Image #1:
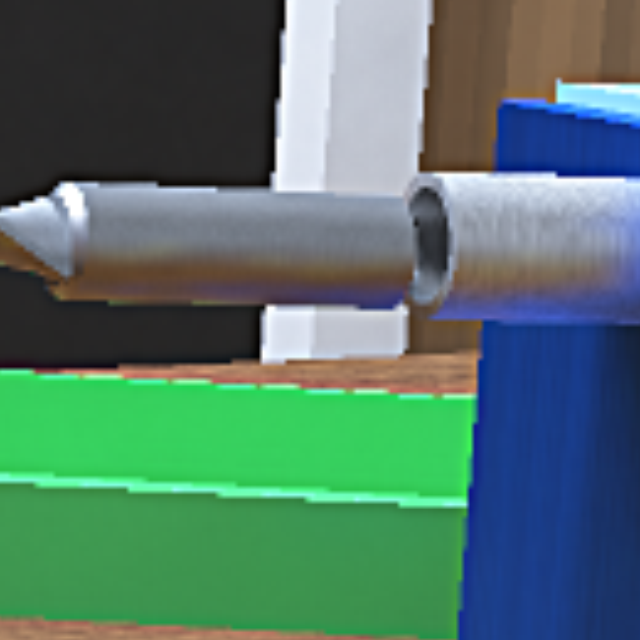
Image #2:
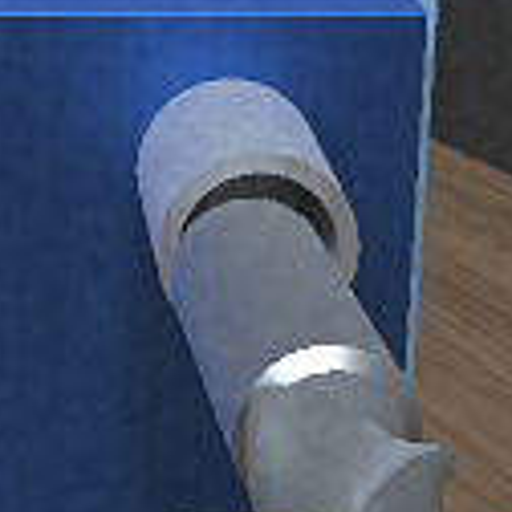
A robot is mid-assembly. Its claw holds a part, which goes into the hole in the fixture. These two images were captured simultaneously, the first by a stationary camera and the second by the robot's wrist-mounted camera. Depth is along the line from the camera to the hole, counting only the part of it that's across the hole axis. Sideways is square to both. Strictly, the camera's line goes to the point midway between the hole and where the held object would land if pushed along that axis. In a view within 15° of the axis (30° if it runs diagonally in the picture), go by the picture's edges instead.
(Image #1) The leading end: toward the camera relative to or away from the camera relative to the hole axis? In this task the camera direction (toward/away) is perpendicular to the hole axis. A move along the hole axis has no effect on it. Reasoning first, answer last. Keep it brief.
Image #1: leading end at (400, 253), hole at (424, 245)
Image #2: leading end at (245, 270), hole at (257, 250)
Let g be the gap along the axis, d the offset away from image #1's camera, and s the offset downward in image #1
s ≈ 0.9 mm
In image #1 it looks 2.5 mm out along the axis: 0.9 g + 0.43 d = 2.5
In image #2 it looks -1.4 mm across the axis (right is positive): -0.96 d - 0.27 s = -1.4
Solving: g = 2.2 mm, d = 1.2 mm
So: away

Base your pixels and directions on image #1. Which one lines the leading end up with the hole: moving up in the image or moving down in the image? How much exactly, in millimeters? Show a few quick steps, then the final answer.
Leading end at (400, 253), hole at (424, 245)
Gap along the axis ≈ 2.2 mm
Pushed straight in, it lands at (419, 253)
Its miss has a component of 8.1 px down in the image
Scale that way ≈ 9.43 px/mm
Offset = 8.1 / 9.43 = 0.9 mm
So: up, 0.9 mm

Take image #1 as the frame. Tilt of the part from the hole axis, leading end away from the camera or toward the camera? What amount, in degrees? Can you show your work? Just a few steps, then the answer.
If it were straight, the part would be seen about 65° from end-on
It's seen about 63° from end-on
Its back end leans 65 - 63 = 2° toward the camera, so its leading end points away from the camera
So: away, 2°

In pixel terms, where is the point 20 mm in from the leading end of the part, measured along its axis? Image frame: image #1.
(228, 246)

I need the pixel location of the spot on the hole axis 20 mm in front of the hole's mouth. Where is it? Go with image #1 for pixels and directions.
(249, 240)

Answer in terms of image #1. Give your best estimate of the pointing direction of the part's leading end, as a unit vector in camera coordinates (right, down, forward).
[0.93, 0.02, 0.36]

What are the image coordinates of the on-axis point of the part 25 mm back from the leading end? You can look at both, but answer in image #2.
(295, 371)

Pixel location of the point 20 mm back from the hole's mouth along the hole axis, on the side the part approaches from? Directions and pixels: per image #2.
(286, 329)

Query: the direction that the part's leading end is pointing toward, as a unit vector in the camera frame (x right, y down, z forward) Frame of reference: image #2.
[-0.04, -0.34, 0.94]

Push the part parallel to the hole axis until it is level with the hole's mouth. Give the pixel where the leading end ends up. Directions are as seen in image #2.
(243, 262)
